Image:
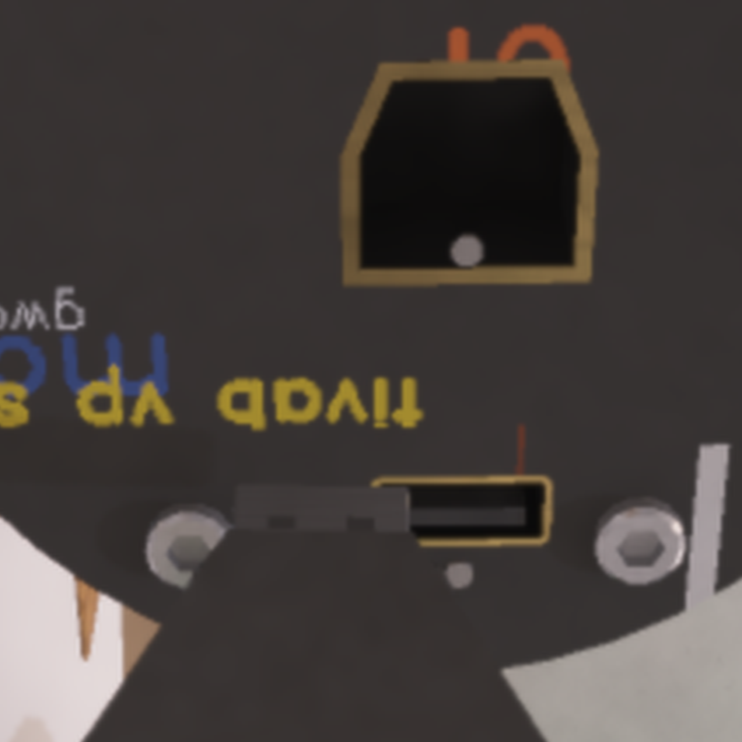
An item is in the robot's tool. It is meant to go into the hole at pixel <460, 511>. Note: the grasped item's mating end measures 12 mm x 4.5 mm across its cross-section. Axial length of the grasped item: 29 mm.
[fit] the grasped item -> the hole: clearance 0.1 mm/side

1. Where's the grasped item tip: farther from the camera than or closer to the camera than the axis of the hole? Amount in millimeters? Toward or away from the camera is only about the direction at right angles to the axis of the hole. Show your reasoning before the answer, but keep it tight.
Tip at (321, 513), hole at (460, 511)
Gap along the axis ≈ 6.2 mm
Pushed straight in, it lands at (322, 472)
Its miss has a component of 45.6 px closer to the camera
Scale that way ≈ 12.29 px/mm
Offset = 45.6 / 12.29 = 3.7 mm
=> Closer, 3.7 mm

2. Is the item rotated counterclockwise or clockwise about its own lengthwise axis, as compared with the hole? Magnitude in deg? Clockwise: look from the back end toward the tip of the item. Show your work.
Across its tip, its midline runs from (235, 511) to (407, 514)
Matched to the hole, that would run from (235, 514) to (407, 512)
So it's rolled about 2° clockwise
=> Clockwise, 2°
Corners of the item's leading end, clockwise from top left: (235, 482), (408, 485), (406, 543), (235, 540)
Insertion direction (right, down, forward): [0.03, -0.58, 0.81]
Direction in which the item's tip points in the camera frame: [0.03, -0.57, 0.82]
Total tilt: 1°
